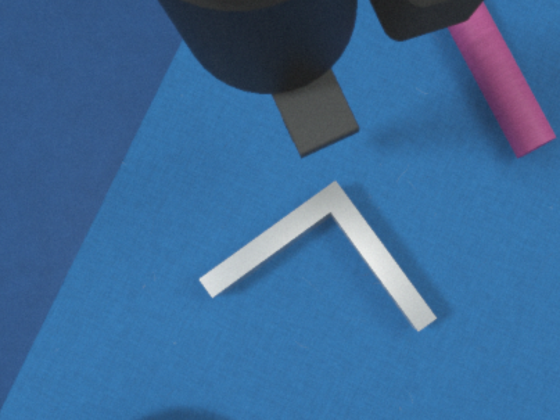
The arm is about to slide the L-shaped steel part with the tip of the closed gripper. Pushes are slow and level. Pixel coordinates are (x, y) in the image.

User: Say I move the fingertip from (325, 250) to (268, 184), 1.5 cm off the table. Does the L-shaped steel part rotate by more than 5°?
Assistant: No.
